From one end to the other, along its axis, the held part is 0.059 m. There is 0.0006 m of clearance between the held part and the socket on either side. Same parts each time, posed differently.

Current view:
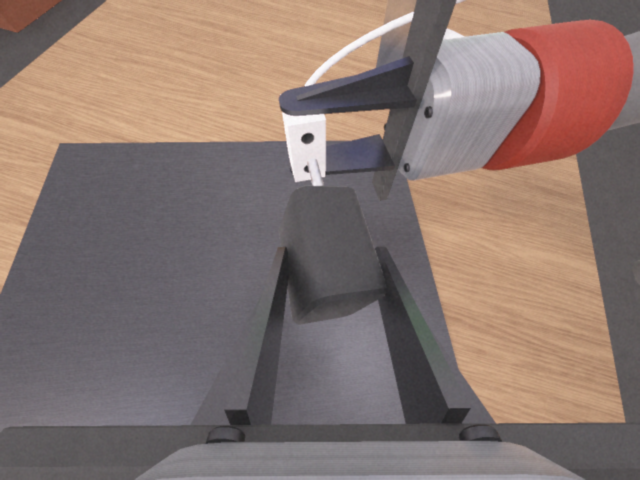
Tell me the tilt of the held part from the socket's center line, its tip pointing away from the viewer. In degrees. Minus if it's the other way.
-3
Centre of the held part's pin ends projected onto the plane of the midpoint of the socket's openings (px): [299, 150]
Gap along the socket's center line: 17 mm

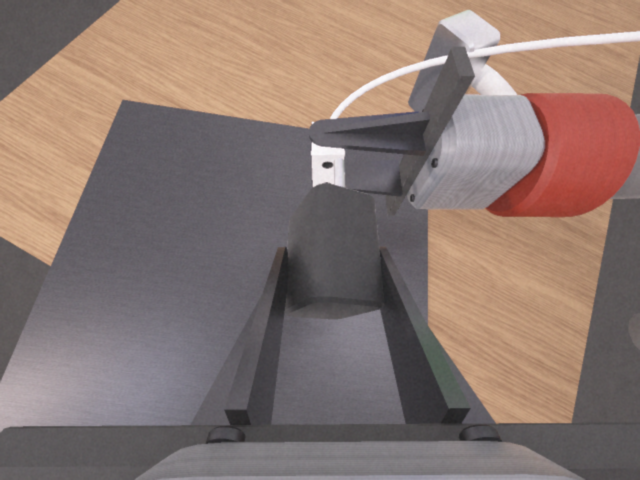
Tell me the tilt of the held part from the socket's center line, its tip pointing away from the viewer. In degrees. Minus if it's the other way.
2
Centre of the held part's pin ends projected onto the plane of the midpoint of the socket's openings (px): [328, 139]
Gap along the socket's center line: 20 mm

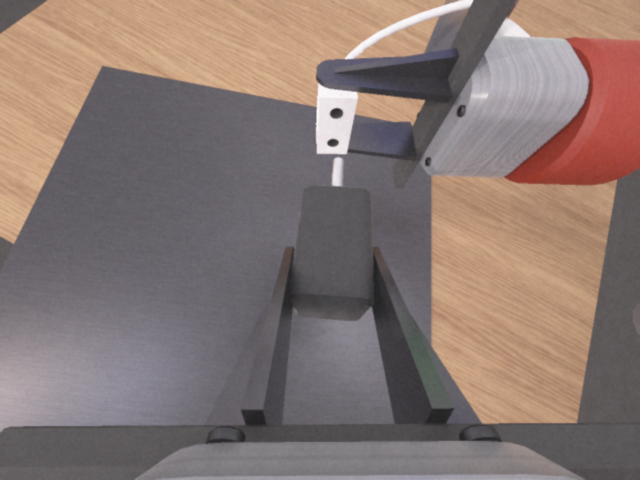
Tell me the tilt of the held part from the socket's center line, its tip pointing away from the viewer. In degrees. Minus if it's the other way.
4
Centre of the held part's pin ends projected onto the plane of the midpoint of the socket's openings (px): [335, 125]
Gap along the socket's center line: 29 mm

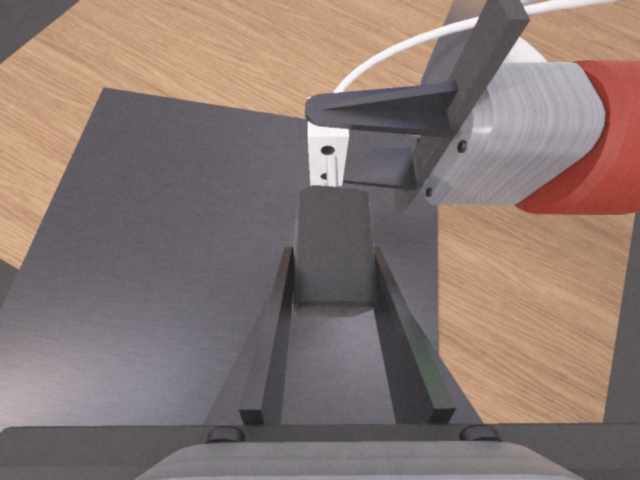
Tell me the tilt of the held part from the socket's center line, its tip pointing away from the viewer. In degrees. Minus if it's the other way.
0
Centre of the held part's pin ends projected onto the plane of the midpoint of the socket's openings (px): [327, 155]
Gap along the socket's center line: 9 mm

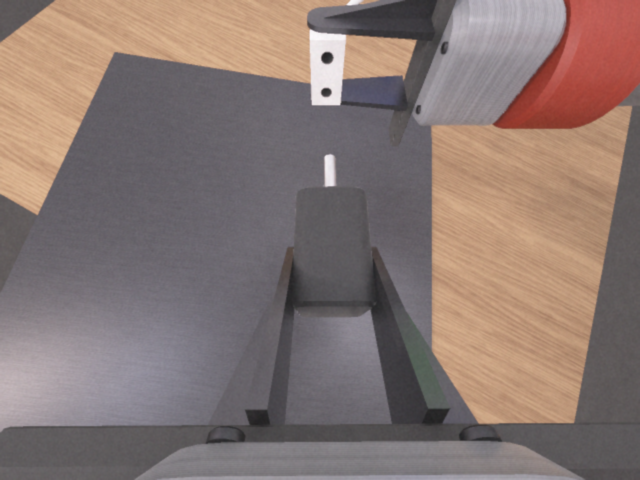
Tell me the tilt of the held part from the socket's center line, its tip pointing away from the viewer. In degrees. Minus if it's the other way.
0
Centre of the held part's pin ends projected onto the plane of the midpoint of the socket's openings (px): [326, 76]
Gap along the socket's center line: 61 mm

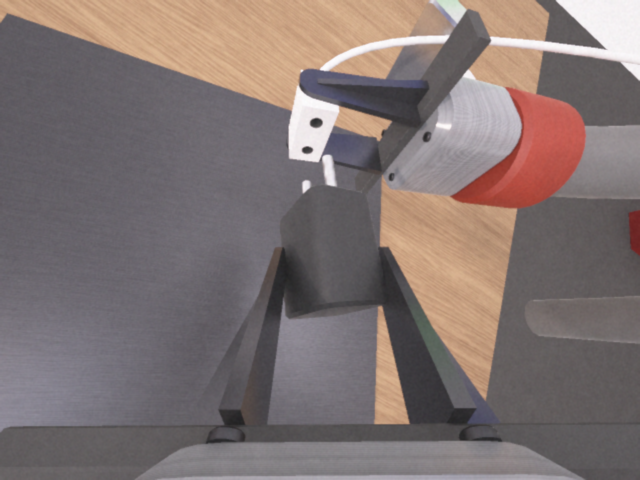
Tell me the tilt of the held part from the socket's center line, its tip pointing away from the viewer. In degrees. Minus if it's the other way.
-1
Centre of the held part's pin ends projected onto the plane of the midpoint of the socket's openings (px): [313, 124]
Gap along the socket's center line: 26 mm
